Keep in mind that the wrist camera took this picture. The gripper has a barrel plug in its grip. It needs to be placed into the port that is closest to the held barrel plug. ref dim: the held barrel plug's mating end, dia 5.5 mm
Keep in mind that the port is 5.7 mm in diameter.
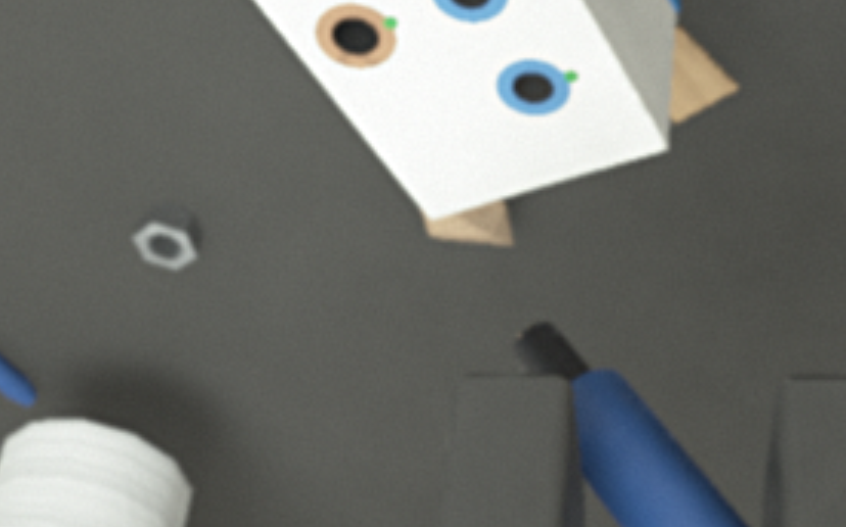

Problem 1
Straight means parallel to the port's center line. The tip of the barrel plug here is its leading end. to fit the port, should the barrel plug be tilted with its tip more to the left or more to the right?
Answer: right
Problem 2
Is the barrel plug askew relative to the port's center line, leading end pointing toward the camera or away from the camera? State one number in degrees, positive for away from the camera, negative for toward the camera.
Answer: 10
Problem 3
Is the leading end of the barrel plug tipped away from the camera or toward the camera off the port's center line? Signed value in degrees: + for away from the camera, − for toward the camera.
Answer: 10
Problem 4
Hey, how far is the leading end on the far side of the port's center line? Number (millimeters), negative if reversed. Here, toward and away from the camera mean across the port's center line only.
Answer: -3.4
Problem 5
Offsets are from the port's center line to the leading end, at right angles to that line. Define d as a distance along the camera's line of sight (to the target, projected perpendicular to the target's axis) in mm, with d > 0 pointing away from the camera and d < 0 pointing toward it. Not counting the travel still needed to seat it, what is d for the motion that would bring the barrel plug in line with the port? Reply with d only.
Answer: 3.4
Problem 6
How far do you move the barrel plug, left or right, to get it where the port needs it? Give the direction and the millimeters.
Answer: 4.4 mm left
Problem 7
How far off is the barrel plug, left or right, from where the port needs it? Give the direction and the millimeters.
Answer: 4.4 mm right
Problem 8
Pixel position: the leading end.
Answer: [531, 337]
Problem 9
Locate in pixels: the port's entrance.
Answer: [533, 87]
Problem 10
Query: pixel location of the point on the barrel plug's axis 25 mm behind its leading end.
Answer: [662, 499]
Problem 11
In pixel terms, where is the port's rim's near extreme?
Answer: [535, 71]
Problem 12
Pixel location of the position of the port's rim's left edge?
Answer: [511, 84]
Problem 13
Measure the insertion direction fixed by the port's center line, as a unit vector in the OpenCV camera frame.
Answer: [0.05, -0.84, 0.54]
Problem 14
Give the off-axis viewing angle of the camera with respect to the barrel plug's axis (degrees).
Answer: 53 degrees
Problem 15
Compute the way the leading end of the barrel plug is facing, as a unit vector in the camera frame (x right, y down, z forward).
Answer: [-0.55, -0.68, 0.48]
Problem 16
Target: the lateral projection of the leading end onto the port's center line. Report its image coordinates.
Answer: [488, 350]
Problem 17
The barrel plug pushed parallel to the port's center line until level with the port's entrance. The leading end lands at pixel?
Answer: [569, 73]
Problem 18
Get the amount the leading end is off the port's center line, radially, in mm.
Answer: 5.5 mm
